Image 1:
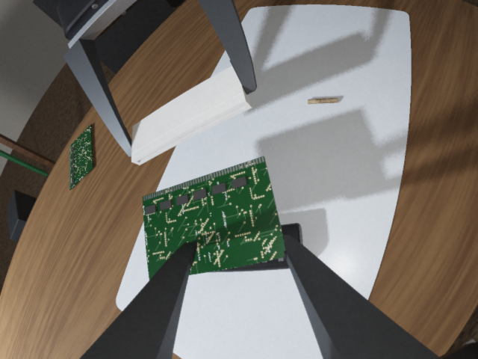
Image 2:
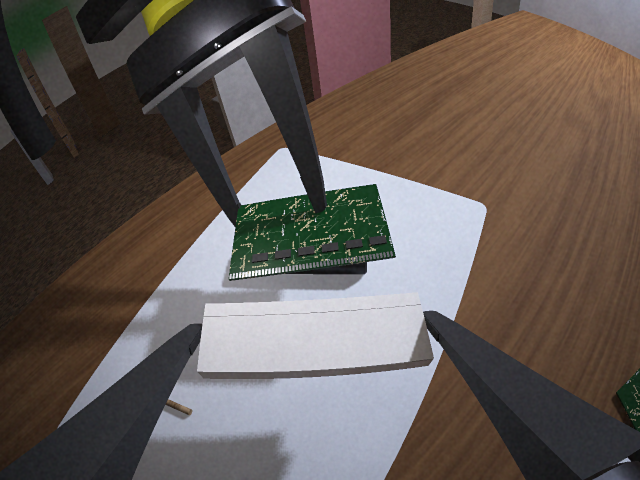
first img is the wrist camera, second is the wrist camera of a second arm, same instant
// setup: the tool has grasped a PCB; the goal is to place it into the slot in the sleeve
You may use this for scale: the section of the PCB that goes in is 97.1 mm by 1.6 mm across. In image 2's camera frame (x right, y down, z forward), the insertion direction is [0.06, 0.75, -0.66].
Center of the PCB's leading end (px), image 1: (196, 178)
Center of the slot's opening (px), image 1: (183, 136)
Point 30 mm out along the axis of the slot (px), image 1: (187, 175)
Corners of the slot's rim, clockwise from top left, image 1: (138, 160), (241, 106), (243, 108), (140, 161)
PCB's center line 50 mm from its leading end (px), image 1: (206, 250)
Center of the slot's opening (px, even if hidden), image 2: (312, 304)
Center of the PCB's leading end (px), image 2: (310, 269)
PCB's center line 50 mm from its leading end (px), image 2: (306, 208)
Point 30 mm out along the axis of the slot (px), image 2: (309, 256)
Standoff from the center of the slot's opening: 29.1 mm
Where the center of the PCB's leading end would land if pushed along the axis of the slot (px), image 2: (312, 315)
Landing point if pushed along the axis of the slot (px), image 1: (192, 142)

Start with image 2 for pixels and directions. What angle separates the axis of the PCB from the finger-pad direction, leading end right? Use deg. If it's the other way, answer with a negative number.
6

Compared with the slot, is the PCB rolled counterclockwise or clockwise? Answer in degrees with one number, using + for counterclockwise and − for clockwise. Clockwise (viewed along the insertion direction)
-8

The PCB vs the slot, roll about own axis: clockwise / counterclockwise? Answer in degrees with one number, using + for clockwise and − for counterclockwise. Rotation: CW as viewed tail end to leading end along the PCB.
8

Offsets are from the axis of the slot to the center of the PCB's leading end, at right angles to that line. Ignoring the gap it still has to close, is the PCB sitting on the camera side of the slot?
No

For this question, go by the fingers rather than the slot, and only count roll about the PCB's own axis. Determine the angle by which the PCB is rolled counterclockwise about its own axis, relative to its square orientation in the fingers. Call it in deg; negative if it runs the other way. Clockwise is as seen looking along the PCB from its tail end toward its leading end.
20
